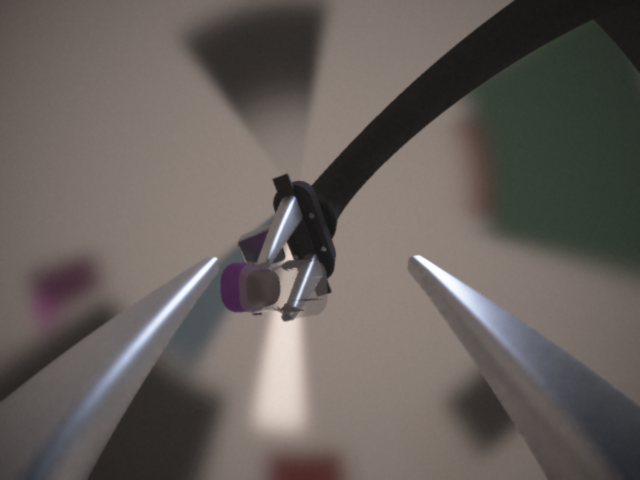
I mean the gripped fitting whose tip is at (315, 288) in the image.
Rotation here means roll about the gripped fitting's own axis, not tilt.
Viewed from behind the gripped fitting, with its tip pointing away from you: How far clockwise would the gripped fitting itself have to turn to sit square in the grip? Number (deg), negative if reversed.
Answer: 28
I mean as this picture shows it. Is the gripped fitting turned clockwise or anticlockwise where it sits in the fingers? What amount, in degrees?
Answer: 28° clockwise
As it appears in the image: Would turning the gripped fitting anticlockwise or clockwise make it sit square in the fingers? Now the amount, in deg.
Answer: 28° anticlockwise
